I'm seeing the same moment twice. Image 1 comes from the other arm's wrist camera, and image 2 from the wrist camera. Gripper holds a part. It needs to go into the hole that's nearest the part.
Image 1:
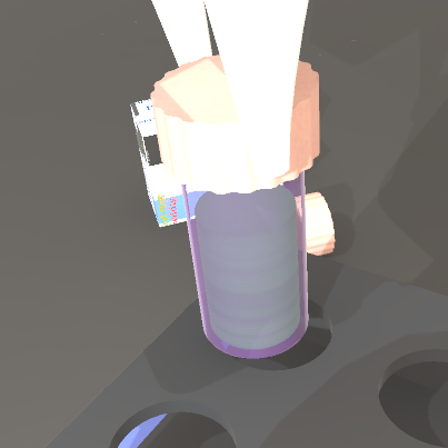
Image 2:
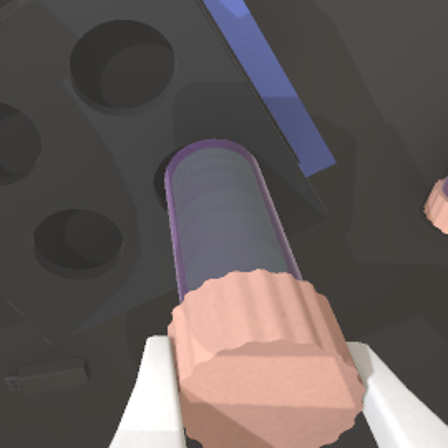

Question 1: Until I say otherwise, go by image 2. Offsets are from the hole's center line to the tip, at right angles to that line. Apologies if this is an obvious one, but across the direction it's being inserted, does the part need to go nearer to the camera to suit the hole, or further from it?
further

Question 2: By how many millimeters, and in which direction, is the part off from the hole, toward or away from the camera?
2.9 mm toward the camera

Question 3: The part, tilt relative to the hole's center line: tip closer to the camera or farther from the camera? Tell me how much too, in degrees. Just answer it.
0.0°

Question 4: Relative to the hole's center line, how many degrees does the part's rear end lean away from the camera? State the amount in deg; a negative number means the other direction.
0.0

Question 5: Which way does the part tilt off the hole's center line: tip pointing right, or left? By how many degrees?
Right, 0.9°

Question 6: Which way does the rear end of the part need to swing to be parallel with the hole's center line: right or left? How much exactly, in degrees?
Right, 0.9°
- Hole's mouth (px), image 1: (275, 329)
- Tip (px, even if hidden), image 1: (255, 323)
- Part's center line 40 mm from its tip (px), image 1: (237, 129)
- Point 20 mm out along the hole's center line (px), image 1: (268, 242)
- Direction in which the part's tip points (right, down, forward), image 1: [0.12, 0.78, 0.61]
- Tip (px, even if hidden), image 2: (211, 175)
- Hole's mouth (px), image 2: (202, 183)
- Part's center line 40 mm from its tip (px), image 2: (255, 353)
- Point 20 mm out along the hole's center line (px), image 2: (220, 254)
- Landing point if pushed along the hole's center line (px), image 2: (209, 170)
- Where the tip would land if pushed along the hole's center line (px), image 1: (256, 331)
